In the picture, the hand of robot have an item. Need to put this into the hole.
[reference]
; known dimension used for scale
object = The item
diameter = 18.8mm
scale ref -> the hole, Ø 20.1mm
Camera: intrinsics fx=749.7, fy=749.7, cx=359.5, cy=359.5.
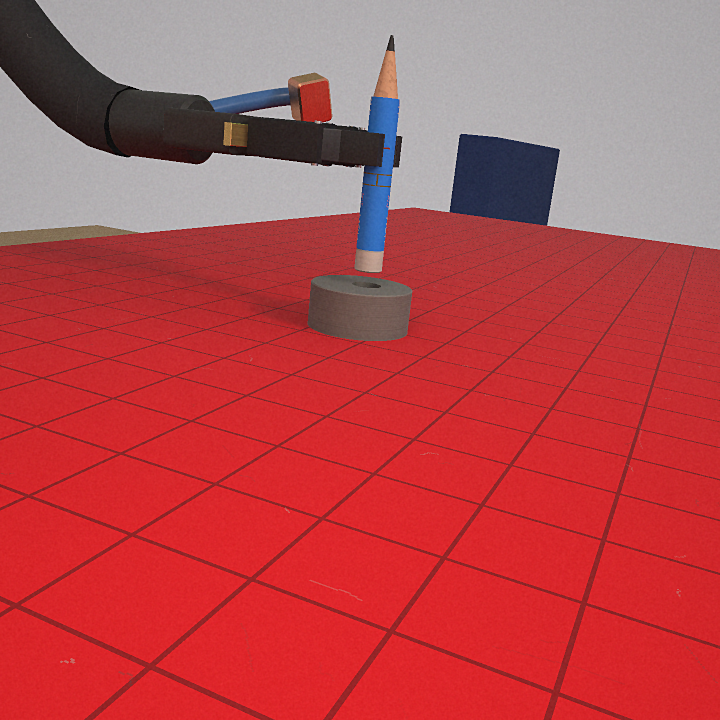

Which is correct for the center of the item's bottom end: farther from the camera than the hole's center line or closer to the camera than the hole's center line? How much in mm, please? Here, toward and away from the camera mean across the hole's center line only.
Unclear from this view: somewhere between 8.0 mm closer and 8.0 mm farther. A closer look or another angle would help.
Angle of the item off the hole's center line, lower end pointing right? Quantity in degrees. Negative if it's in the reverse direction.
0.1
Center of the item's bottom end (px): (367, 270)
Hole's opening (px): (366, 284)
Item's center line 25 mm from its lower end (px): (371, 234)
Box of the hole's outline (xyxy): [352, 282, 381, 288]
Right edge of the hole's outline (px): (381, 286)
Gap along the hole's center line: 9.8 mm
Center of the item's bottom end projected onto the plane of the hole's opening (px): (366, 284)
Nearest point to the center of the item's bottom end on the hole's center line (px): (368, 270)
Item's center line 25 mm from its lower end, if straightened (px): (371, 234)
